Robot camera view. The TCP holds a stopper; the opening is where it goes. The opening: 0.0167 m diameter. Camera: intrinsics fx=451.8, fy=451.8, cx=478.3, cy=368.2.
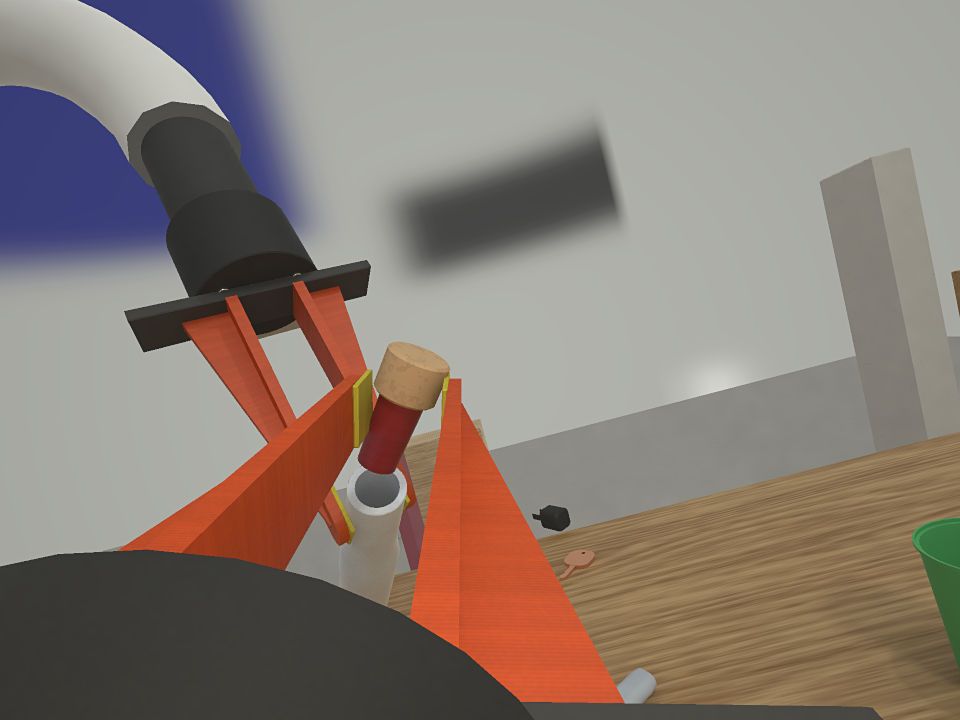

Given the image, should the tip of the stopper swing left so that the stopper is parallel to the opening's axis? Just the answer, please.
No
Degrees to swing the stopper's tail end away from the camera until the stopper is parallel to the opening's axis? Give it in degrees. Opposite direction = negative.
-29
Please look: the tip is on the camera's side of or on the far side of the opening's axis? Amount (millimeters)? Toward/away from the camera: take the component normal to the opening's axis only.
2.1 mm to the far side
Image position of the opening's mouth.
(377, 487)
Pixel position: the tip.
(377, 462)
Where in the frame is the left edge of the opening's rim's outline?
(354, 485)
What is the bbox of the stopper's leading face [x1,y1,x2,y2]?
[357, 451, 395, 474]
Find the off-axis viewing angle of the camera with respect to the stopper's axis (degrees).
61
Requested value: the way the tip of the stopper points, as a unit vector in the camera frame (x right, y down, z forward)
[-0.39, 0.89, 0.24]
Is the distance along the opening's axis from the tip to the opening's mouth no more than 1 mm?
No
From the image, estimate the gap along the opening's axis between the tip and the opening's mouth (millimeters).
14.2
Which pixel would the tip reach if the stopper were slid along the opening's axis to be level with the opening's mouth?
(375, 481)
